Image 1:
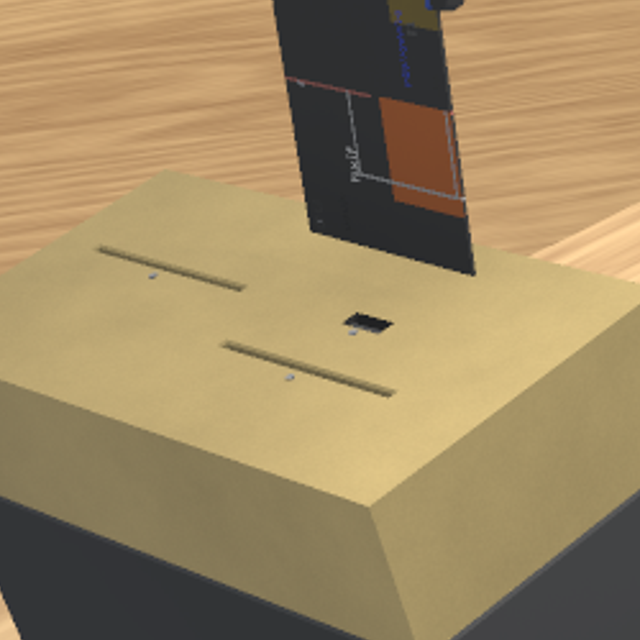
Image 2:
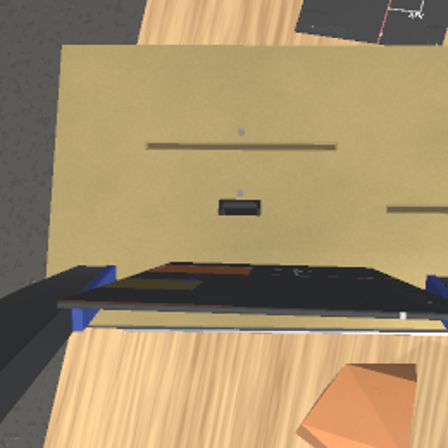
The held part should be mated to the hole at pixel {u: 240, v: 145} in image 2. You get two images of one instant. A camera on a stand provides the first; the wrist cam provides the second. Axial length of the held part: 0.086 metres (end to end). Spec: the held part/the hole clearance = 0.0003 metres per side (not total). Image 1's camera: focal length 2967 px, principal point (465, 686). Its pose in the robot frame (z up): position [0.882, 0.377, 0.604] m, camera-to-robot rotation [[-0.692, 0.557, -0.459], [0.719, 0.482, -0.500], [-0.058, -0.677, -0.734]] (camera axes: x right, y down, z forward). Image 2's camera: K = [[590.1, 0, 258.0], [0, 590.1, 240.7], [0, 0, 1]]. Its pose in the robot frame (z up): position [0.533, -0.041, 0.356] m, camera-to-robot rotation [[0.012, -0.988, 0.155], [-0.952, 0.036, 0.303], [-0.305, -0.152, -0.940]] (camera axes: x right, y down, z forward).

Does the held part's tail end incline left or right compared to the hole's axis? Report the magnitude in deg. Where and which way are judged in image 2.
0.4° left

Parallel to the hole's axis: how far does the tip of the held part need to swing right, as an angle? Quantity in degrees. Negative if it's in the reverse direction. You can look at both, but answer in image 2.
-0.4

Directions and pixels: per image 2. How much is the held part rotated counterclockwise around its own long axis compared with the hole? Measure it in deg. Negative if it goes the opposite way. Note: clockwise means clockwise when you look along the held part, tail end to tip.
-1.1

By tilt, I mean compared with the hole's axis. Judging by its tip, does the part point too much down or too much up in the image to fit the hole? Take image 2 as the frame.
up

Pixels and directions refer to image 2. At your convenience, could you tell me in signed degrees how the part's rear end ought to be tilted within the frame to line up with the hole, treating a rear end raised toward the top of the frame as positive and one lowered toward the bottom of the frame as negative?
+10.3°

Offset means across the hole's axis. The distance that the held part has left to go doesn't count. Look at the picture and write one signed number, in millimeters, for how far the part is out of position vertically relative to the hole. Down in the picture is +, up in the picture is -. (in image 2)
+35.8 mm

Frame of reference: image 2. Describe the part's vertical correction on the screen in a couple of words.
Move it up

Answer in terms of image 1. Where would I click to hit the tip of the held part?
(390, 253)

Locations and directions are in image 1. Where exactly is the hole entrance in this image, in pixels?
(304, 367)

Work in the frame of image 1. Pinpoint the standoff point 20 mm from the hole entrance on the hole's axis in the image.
(275, 284)

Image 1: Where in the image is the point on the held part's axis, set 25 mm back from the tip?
(373, 140)

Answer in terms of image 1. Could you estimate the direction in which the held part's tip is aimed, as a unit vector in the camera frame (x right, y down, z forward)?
[0.13, 0.87, 0.47]

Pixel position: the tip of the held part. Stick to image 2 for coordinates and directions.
(271, 266)

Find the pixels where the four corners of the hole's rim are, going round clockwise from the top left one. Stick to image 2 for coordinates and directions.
(149, 142), (332, 143), (332, 148), (149, 147)

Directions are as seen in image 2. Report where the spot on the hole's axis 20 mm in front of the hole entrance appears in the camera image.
(237, 121)

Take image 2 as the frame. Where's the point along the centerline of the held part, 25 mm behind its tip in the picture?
(270, 273)

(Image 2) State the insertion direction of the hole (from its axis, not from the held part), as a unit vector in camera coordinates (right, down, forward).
[0.02, 0.16, 0.99]

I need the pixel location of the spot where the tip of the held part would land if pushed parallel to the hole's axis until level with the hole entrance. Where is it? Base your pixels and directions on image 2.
(270, 268)

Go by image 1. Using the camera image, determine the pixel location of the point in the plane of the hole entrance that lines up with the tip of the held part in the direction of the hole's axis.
(397, 274)

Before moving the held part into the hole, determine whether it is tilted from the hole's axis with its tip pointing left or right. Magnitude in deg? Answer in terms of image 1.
8.7° left

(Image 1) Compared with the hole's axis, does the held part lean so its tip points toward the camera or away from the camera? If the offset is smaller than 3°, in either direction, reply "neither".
toward
